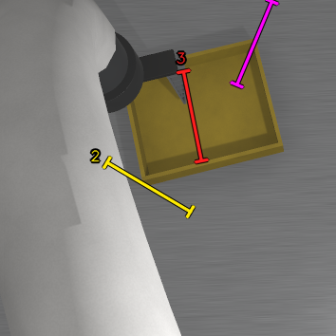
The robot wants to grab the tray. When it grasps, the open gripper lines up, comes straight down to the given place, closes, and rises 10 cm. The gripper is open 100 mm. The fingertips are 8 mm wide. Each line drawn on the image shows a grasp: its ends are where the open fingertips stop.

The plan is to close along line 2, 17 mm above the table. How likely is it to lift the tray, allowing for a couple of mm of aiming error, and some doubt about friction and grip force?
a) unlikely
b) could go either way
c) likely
a
